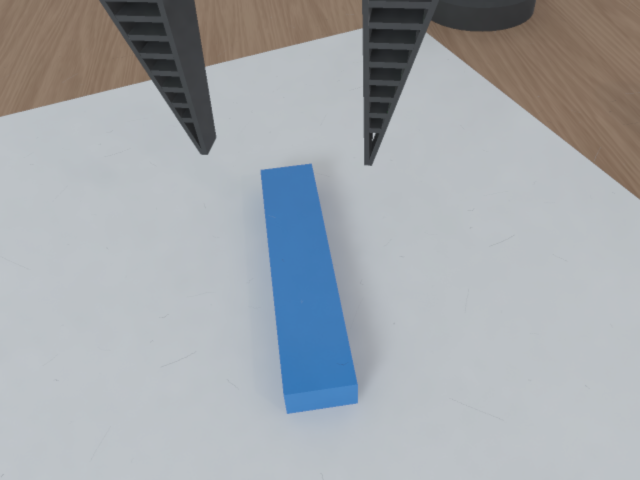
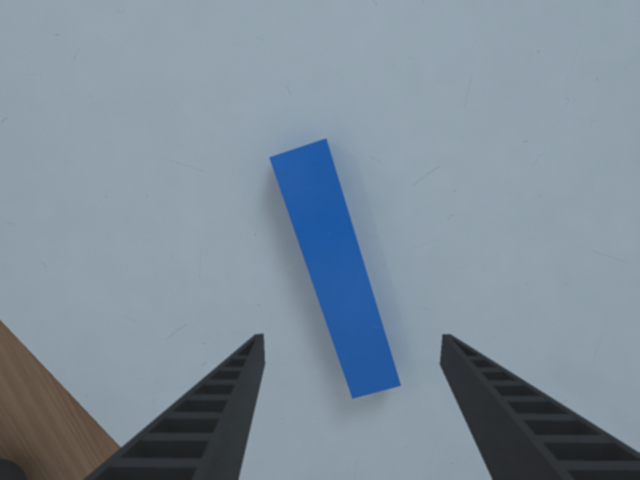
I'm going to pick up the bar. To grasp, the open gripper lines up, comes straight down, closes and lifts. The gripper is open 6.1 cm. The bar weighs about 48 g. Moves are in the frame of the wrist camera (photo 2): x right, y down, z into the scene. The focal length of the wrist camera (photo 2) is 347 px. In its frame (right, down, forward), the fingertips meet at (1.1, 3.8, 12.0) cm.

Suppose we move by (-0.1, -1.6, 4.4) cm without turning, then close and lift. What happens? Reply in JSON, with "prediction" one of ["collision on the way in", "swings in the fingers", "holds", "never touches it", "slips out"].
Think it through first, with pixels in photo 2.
Open fingertips: (277, 286) and (406, 286)
Their height above the table: 2.4 cm
Way in: clear.
Between the pads: nothing. They close 1.0 cm short of it.
Answer: {"prediction": "never touches it"}

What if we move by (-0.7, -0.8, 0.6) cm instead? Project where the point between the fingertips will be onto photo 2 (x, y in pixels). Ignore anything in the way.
(330, 320)

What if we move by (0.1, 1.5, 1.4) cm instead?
(352, 376)
